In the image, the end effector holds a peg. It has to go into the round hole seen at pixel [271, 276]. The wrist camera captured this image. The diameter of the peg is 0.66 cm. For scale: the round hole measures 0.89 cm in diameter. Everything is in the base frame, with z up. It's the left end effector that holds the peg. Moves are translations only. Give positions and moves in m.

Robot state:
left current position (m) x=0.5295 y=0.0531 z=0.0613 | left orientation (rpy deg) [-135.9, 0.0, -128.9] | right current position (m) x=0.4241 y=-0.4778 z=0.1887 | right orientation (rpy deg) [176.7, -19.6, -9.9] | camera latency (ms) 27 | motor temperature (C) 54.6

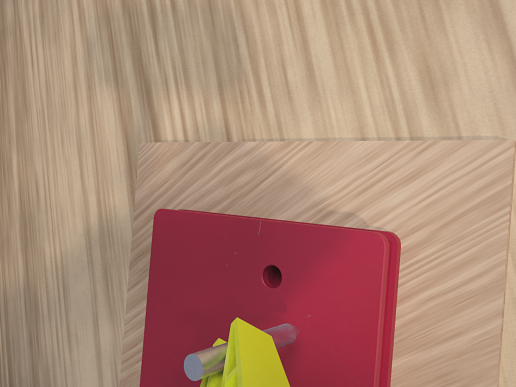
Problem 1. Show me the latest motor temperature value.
54.6 C

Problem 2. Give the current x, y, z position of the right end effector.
x=0.4241 y=-0.4778 z=0.1887

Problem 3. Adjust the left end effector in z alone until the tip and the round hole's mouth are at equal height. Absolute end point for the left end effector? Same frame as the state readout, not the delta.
x=0.5295 y=0.0531 z=0.0496
